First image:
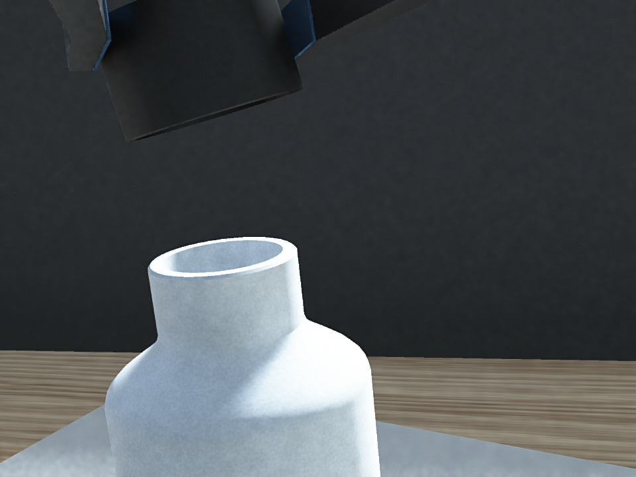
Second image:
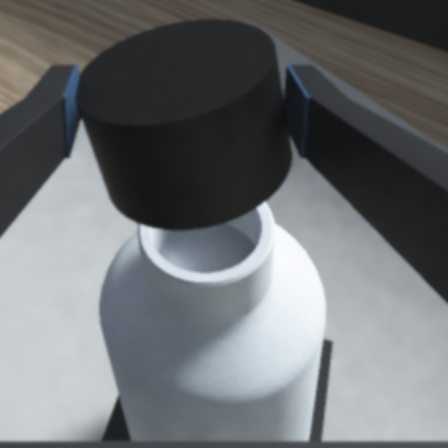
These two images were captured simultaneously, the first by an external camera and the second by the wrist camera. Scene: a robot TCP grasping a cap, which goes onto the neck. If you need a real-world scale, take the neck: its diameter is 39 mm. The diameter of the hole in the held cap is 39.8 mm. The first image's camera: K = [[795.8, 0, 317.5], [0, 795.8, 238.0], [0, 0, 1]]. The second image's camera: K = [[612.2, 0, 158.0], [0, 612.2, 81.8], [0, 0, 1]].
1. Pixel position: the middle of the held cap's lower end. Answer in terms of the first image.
x=215, y=115

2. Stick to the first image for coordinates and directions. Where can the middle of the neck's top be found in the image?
x=222, y=255

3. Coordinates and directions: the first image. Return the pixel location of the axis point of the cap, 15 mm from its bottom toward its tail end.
x=196, y=53

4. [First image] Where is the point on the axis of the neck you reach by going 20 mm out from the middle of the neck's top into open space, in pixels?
x=212, y=180

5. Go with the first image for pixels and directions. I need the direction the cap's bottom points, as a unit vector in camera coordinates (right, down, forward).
[0.29, 0.94, 0.16]

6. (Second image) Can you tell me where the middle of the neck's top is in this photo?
x=205, y=224

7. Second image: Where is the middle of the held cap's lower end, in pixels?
x=197, y=164

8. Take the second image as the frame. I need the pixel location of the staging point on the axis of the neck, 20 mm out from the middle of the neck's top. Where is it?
x=202, y=176

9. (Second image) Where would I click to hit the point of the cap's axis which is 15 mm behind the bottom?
x=184, y=110

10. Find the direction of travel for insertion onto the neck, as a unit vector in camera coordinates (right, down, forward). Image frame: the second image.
[0.09, 0.79, 0.61]

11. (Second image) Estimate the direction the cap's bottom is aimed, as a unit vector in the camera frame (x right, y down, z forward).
[0.23, 0.85, 0.48]

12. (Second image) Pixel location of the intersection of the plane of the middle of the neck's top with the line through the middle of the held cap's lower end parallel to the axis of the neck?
x=204, y=260

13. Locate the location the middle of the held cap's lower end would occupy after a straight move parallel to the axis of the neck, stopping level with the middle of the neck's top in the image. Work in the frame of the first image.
x=235, y=265

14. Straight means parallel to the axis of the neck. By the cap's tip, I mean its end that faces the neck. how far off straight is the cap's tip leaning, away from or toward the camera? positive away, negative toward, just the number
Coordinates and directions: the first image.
-5°

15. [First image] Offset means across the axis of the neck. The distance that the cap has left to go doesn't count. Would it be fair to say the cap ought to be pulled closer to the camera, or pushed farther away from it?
pushed

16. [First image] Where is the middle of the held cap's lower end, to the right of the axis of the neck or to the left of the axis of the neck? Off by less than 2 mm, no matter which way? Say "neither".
Right

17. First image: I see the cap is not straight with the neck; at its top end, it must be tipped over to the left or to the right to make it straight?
It must be tipped to the right.

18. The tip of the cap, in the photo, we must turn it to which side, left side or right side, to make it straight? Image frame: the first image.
left
